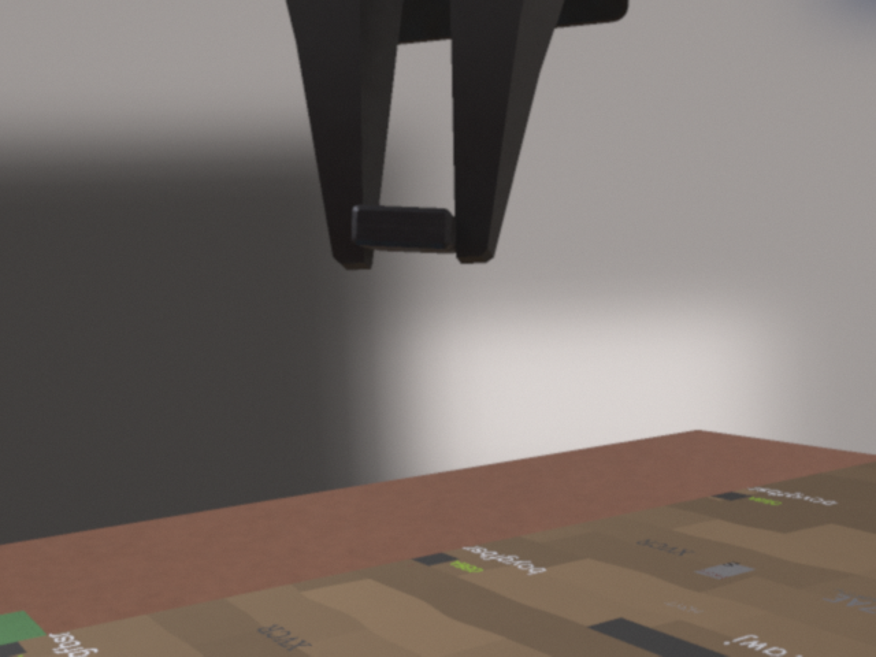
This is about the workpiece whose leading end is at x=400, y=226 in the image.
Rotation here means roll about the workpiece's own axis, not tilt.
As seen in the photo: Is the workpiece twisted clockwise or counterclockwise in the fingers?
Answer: Clockwise
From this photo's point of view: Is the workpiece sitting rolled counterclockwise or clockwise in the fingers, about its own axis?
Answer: Clockwise
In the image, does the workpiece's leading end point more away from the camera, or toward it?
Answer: Toward
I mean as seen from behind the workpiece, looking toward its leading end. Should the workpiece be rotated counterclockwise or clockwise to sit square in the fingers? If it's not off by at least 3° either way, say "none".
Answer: Clockwise
